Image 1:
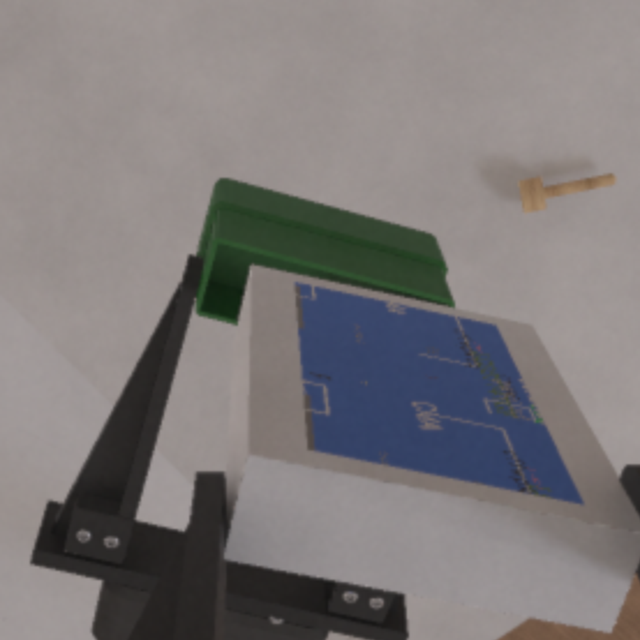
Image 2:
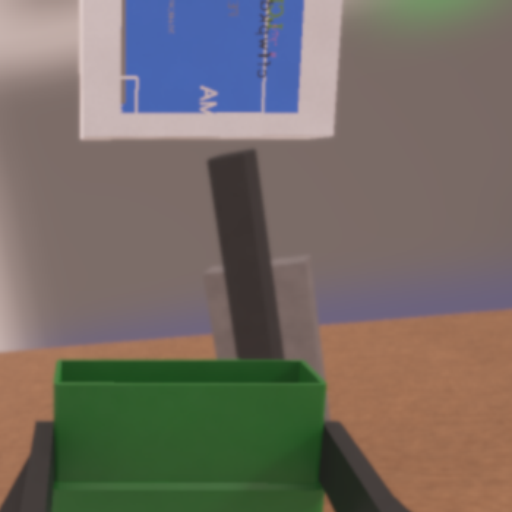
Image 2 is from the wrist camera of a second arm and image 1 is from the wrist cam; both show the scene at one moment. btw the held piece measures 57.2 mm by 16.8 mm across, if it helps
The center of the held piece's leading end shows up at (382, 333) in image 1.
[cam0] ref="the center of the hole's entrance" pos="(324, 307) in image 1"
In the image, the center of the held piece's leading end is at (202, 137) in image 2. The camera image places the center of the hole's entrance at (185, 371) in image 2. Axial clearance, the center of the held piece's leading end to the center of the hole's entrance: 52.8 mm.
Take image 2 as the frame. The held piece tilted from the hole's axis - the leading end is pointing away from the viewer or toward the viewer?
Toward
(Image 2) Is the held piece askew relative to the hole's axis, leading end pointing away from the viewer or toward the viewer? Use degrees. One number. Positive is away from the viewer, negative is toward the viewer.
-2
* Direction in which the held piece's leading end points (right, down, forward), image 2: [0.00, 0.97, 0.23]
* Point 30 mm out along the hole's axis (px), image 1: (330, 358)
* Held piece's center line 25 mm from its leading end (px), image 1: (395, 383)
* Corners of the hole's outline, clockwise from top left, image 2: (61, 360), (300, 360), (321, 383), (58, 382)
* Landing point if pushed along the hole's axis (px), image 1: (363, 247)
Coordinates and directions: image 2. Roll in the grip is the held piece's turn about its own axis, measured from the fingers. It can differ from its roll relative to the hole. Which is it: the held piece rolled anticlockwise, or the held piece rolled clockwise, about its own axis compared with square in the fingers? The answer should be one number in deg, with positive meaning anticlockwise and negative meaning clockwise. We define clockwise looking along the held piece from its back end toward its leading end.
-14
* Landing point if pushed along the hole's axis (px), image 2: (193, 351)
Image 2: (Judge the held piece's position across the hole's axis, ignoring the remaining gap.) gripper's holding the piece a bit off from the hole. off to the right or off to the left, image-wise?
to the right
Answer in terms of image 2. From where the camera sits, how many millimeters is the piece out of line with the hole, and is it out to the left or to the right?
1.9 mm, to the right
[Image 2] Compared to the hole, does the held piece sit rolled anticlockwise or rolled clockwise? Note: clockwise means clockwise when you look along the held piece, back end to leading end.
Anticlockwise
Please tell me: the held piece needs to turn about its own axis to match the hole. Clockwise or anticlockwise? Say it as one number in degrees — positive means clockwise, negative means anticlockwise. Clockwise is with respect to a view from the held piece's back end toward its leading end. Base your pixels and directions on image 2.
3
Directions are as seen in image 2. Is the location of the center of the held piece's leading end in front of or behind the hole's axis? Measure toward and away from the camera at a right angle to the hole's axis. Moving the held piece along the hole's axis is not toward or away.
Behind
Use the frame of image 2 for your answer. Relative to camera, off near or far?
Far
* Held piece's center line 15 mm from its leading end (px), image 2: (203, 71)
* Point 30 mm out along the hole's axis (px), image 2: (189, 242)
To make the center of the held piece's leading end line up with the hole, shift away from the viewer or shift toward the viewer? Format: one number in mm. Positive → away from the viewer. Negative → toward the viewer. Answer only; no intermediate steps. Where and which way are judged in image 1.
13.7
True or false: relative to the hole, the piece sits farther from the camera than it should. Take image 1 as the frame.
False
